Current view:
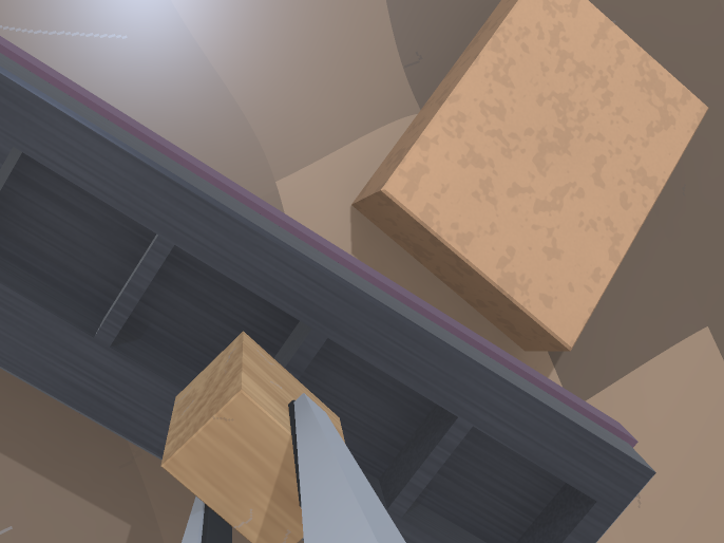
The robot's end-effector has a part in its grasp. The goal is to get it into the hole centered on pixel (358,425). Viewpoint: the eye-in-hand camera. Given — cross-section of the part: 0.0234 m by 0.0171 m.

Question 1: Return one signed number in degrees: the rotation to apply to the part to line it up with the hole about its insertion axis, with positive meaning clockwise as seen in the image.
-11

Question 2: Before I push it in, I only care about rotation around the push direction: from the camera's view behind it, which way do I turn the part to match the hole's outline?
Counterclockwise

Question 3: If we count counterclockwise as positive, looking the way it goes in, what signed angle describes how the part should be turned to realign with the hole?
11°

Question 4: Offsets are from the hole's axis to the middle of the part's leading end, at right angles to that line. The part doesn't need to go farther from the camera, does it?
Yes, it does.

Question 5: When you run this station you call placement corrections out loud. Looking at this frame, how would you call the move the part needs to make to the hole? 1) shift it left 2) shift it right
2

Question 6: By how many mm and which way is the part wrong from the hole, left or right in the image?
17.4 mm left

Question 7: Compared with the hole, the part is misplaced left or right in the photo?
Left
